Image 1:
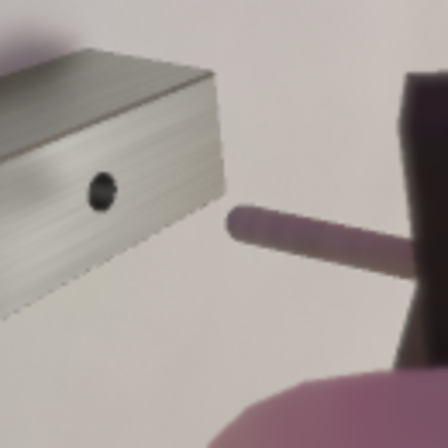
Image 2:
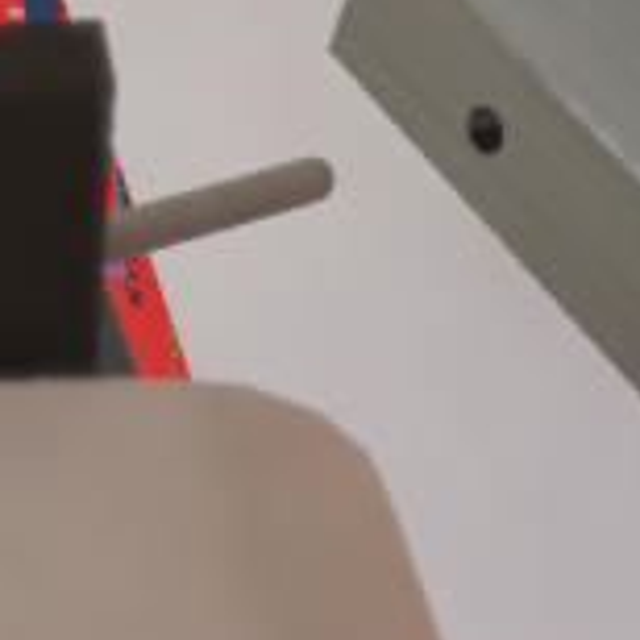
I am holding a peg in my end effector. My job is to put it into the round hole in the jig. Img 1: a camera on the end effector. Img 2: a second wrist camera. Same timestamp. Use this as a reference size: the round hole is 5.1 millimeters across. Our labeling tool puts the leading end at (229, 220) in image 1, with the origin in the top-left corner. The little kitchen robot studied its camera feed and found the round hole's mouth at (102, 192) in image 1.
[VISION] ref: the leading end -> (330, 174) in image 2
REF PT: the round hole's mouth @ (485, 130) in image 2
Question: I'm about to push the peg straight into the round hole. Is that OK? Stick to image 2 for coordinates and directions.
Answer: Yes. It's lined up and straight, so push it straight in.
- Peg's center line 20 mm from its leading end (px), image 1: (377, 252)
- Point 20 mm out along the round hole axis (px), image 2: (319, 178)
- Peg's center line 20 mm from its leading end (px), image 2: (150, 227)
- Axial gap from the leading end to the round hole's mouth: 18.6 mm
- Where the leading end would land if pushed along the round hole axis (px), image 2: (484, 130)
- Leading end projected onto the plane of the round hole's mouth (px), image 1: (102, 191)
